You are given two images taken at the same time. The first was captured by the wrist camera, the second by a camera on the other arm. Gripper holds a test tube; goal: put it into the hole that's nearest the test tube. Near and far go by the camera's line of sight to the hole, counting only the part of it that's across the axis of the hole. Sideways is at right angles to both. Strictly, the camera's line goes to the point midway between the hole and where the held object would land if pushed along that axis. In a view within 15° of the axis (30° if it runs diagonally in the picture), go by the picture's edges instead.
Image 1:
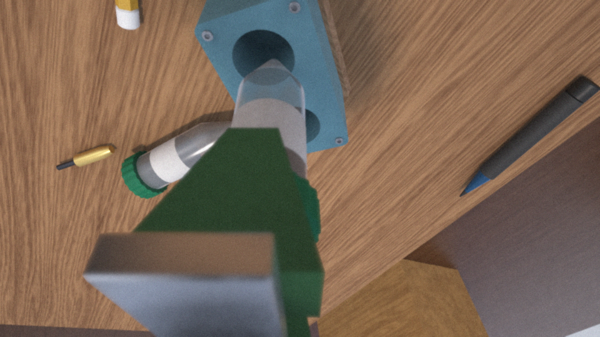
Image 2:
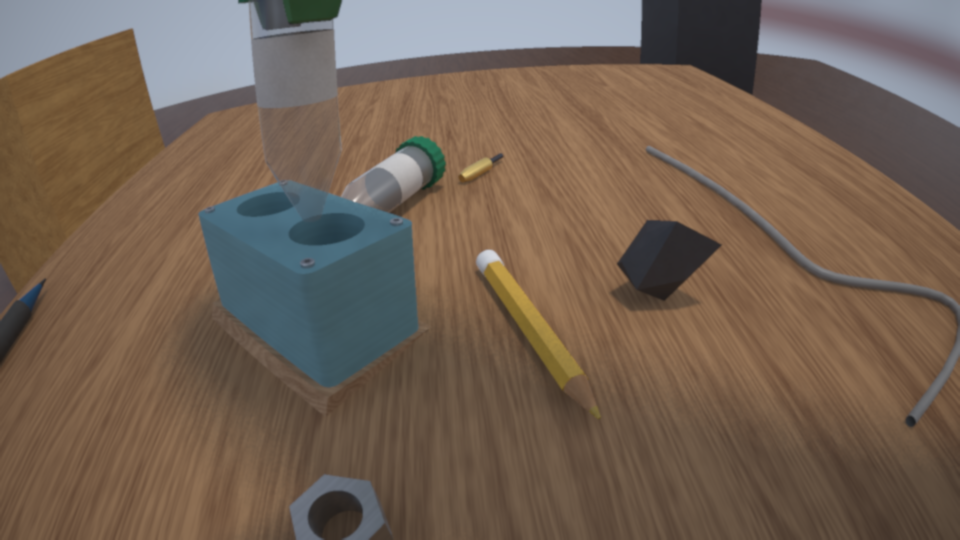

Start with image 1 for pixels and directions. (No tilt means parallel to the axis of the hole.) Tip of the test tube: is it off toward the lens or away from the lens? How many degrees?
Away from the lens, 2°

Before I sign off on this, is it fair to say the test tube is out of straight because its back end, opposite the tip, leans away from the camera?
No

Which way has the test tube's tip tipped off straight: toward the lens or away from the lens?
Away from the lens, by 2°.

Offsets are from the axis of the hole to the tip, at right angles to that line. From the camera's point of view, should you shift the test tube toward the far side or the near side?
The far side

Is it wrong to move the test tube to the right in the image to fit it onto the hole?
Yes
